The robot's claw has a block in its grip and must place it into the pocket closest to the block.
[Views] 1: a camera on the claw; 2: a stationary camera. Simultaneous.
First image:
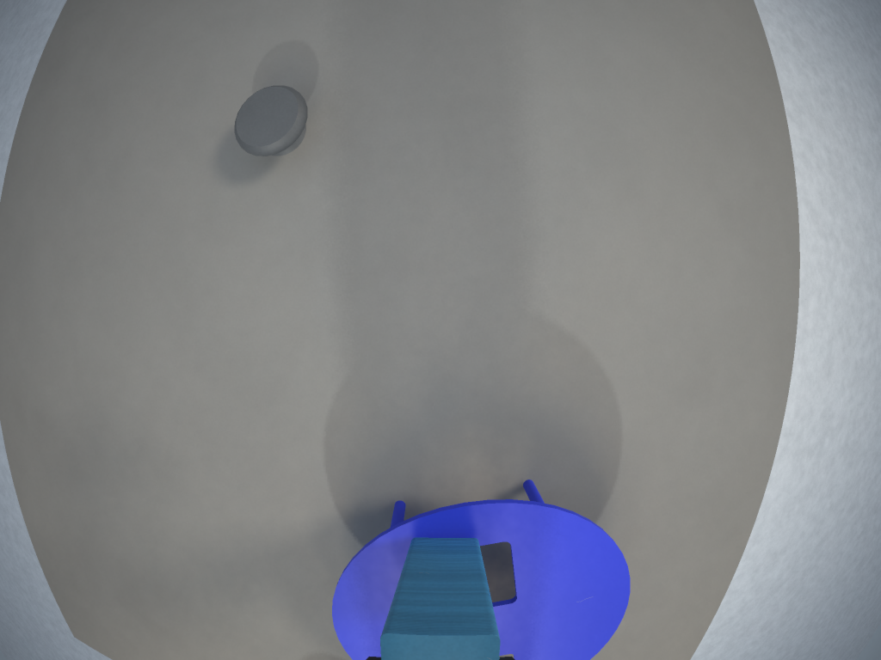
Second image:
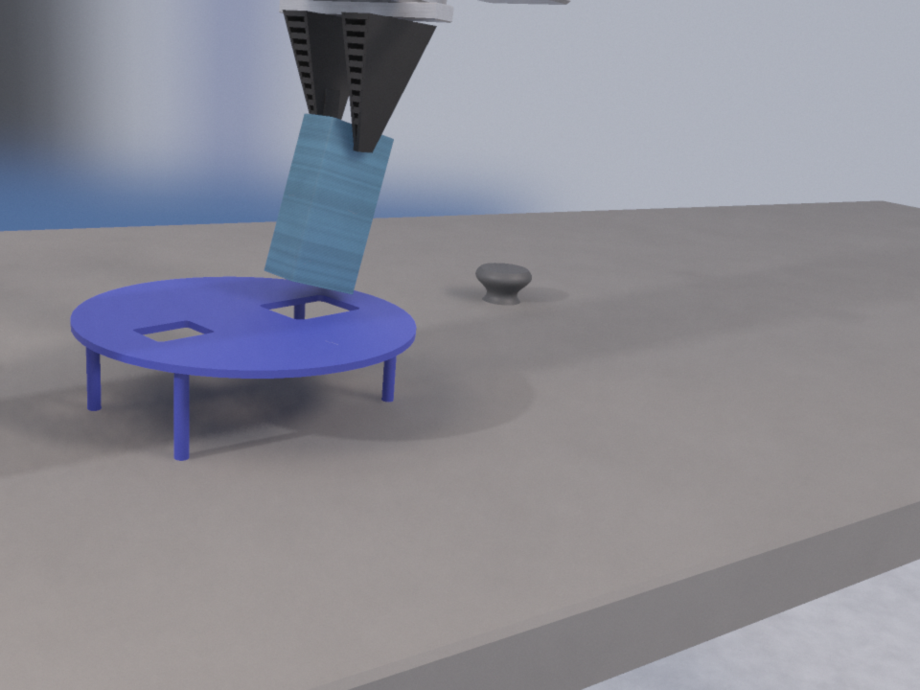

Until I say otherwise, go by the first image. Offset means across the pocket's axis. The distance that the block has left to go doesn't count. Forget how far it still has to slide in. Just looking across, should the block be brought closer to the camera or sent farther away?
farther away

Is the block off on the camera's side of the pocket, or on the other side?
the camera's side

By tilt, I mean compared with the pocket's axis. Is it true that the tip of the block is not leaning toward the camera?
Yes

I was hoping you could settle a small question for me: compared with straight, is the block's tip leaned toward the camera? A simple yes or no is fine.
No

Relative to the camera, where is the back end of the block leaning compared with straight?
Toward the camera

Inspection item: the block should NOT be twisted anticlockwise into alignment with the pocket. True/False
False

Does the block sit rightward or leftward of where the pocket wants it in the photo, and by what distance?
Leftward, 13.3 mm

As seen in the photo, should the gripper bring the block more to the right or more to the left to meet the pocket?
It should bring it more to the right.

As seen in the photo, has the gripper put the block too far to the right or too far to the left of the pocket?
It has put it too far to the left.
